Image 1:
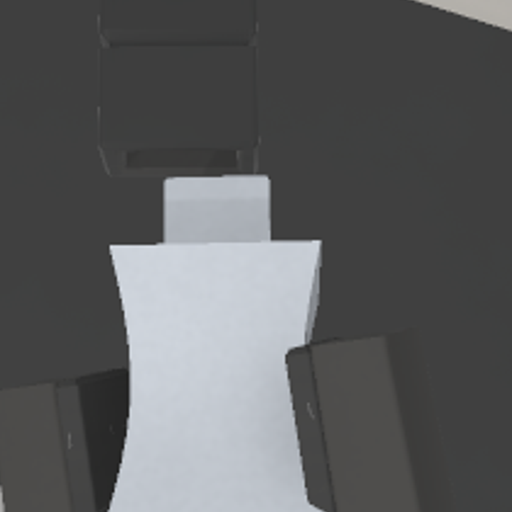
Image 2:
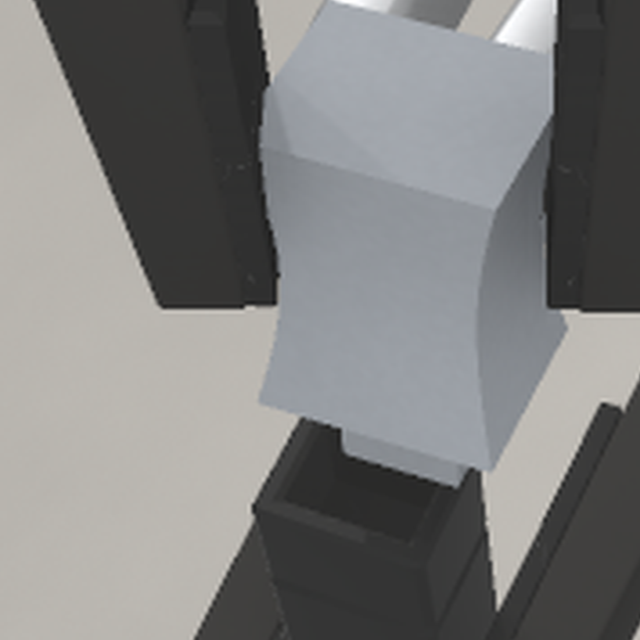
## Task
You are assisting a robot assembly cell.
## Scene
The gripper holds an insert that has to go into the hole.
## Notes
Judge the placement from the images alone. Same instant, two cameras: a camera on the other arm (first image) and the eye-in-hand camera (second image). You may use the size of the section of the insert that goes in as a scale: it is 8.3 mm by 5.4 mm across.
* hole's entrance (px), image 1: [180, 162]
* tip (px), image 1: [218, 189]
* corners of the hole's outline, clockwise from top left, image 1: [120, 152], [237, 151], [237, 172], [125, 173]
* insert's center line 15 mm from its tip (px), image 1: [219, 366]
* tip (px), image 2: [416, 443]
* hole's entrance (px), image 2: [364, 479]
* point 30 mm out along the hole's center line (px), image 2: [307, 190]
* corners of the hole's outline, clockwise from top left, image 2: [322, 420], [448, 461], [408, 539], [281, 497]
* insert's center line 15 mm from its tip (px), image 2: [413, 278]
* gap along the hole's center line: 2.9 mm
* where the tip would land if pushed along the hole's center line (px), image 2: [420, 467]
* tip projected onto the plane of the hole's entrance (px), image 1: [217, 155]

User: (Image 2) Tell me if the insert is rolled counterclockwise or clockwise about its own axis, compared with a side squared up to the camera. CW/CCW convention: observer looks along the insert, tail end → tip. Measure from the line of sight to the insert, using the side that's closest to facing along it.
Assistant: clockwise

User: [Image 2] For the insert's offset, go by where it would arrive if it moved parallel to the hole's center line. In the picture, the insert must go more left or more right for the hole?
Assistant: More left

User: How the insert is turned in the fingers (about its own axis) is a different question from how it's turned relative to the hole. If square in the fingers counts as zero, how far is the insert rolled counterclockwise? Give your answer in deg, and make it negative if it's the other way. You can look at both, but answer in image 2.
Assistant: -21

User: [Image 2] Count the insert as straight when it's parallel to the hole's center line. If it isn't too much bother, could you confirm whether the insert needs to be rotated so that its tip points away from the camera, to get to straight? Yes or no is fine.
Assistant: Yes

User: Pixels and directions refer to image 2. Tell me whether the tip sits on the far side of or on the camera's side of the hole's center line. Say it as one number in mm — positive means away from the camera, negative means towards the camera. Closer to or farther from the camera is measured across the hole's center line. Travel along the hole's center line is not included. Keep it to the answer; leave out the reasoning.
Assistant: +0.1

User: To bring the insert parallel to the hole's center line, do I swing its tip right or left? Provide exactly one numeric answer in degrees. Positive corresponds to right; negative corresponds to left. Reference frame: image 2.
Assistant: +6
